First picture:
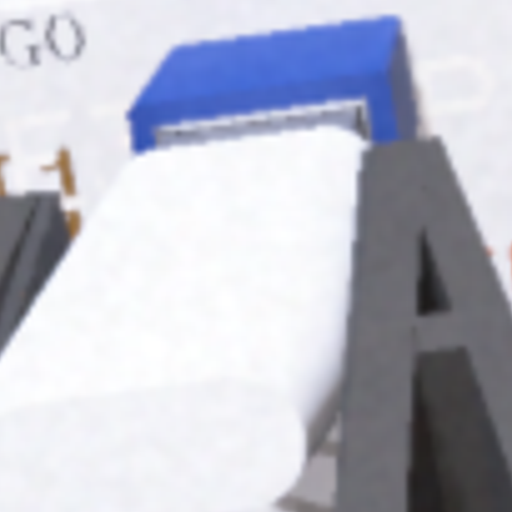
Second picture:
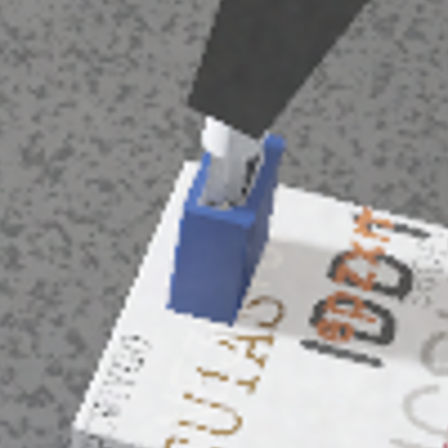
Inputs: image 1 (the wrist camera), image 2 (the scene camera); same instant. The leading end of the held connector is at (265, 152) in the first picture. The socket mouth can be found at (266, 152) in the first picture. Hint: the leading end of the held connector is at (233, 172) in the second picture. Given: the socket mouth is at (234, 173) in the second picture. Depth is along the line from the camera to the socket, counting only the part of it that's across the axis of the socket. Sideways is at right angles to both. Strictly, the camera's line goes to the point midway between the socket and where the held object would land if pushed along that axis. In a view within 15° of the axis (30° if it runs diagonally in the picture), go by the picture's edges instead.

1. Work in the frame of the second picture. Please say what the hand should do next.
It's lined up and straight, so push it straight in.
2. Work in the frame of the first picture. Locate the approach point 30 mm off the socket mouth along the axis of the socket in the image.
(200, 311)
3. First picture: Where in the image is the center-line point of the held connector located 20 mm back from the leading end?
(224, 250)
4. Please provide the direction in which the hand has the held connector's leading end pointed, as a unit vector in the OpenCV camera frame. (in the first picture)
[0.04, -0.12, 0.99]
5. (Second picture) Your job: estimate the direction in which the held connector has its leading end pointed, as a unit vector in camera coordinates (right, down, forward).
[-0.06, 0.67, 0.74]
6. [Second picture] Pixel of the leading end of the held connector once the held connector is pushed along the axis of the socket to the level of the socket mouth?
(233, 173)
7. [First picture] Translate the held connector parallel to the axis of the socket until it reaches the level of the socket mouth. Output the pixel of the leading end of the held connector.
(265, 152)
